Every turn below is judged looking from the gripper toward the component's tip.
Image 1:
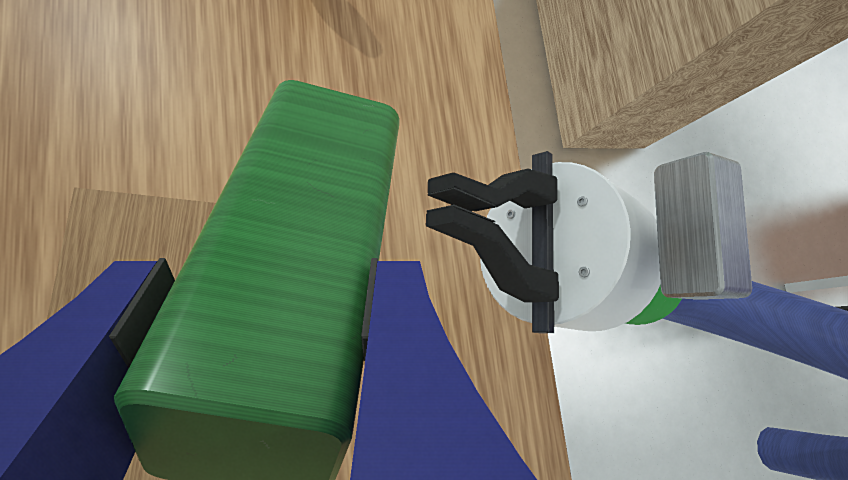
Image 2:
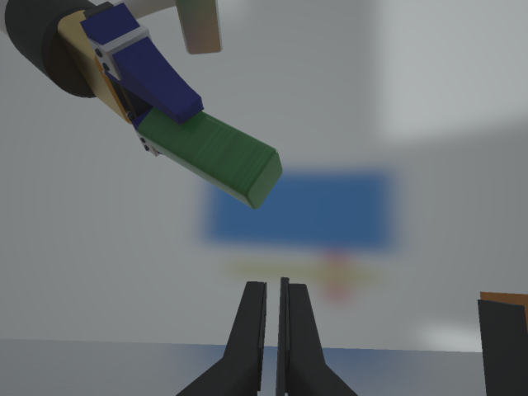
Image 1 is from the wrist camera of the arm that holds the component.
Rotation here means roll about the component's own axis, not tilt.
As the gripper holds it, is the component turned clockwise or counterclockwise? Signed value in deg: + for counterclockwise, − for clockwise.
-15
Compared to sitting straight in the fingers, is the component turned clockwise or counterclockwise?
Clockwise
